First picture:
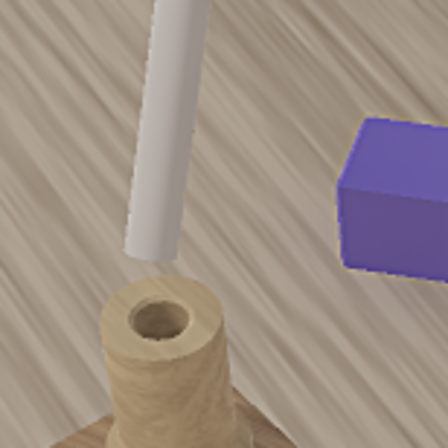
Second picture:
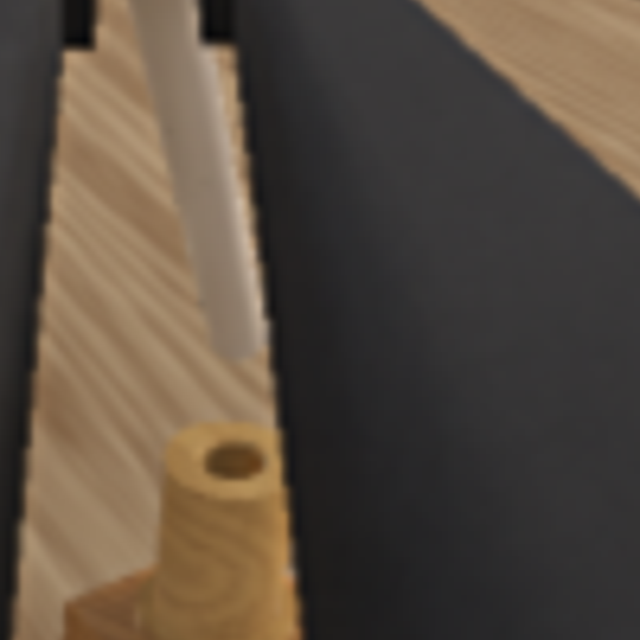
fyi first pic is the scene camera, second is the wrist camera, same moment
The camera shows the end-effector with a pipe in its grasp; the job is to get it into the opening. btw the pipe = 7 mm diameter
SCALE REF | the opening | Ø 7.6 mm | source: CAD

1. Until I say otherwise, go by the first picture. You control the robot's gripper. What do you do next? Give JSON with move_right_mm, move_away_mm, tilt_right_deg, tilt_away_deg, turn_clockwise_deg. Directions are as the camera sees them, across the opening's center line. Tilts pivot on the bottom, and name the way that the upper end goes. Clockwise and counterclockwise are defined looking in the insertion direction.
{"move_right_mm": 0.2, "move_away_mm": 4.2, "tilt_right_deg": -15, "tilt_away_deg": -26, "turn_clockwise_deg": 0}

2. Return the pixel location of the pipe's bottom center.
(150, 253)

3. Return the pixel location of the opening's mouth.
(161, 317)

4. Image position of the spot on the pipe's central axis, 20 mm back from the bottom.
(170, 103)

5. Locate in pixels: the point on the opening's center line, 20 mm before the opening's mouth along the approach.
(145, 206)

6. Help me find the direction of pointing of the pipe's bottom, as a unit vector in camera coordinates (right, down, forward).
[-0.14, 0.93, 0.33]

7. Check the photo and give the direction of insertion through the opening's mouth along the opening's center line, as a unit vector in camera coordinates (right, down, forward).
[0.06, 0.68, 0.73]

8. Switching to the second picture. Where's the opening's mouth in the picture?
(232, 458)

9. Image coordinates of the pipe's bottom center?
(237, 336)

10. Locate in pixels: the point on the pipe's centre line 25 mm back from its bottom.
(212, 222)

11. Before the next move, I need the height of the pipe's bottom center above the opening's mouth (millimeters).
15.5

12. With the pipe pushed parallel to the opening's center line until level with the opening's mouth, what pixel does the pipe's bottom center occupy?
(227, 439)

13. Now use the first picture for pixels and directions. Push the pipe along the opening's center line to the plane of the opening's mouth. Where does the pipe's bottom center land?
(163, 339)
